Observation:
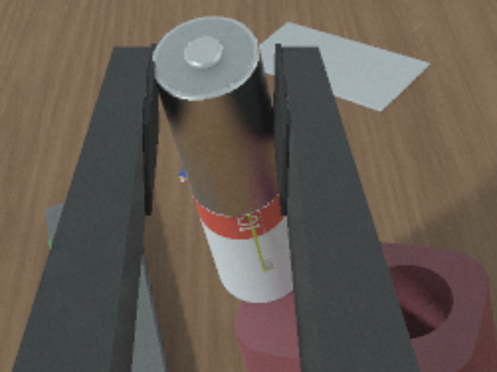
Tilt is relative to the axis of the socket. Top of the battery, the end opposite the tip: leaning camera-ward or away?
Camera-ward
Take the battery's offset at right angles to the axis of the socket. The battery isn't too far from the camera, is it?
Yes, it is.
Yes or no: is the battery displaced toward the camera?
No
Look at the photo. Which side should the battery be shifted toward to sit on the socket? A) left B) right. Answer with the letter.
B
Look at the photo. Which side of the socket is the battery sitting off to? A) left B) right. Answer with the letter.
A
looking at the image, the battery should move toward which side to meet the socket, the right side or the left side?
the right side
